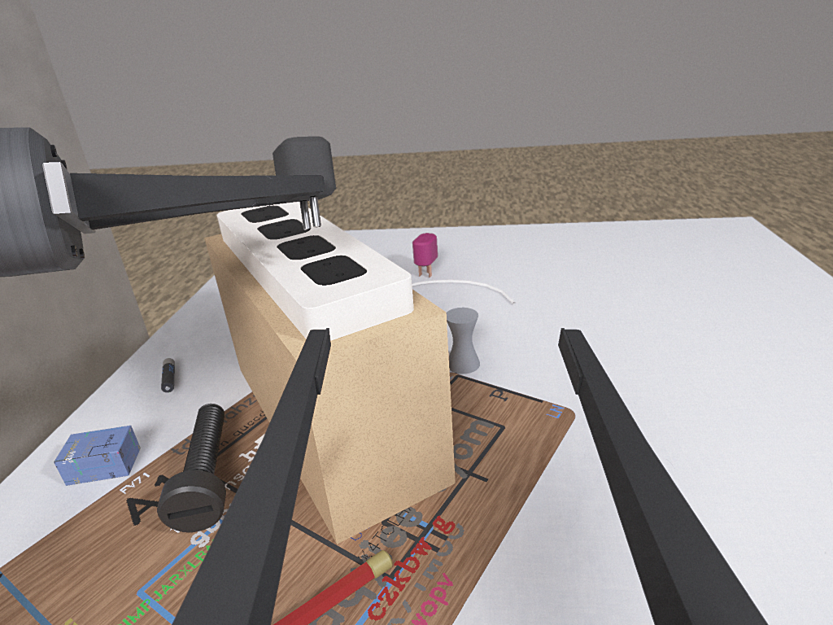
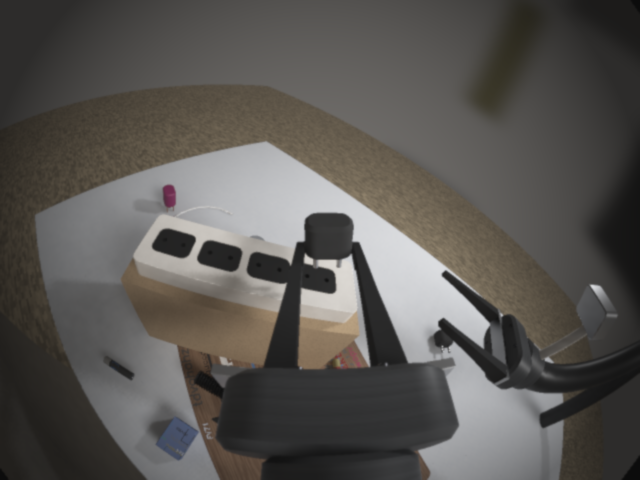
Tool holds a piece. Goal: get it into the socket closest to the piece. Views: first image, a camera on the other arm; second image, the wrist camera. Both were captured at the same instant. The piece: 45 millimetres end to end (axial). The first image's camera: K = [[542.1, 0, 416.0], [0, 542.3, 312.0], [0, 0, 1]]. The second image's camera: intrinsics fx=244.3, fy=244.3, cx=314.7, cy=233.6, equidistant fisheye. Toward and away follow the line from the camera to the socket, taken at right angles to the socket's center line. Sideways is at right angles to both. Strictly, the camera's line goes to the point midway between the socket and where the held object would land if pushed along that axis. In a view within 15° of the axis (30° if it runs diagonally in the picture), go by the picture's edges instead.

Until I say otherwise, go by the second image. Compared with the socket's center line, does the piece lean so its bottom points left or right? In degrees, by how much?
Right, 21°

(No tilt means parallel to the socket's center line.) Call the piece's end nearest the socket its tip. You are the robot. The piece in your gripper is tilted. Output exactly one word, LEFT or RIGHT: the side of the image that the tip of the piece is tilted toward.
RIGHT
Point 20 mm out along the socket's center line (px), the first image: [328, 236]
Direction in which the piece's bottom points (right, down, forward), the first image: [0.12, 0.98, 0.13]
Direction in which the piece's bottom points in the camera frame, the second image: [0.00, 0.83, 0.56]
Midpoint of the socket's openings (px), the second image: [317, 278]
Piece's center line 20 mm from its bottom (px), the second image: [328, 247]
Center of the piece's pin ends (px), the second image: [327, 266]
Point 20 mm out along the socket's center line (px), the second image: [324, 264]
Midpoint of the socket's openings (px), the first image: [333, 269]
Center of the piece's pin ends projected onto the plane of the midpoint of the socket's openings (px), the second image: [316, 284]
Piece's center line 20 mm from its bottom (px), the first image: [306, 190]
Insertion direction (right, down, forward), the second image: [-0.33, 0.71, 0.62]
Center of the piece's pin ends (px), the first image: [312, 228]

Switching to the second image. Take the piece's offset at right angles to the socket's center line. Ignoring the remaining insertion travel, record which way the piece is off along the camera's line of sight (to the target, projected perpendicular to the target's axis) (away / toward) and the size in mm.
Toward, 7 mm
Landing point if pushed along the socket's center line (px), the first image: [319, 272]
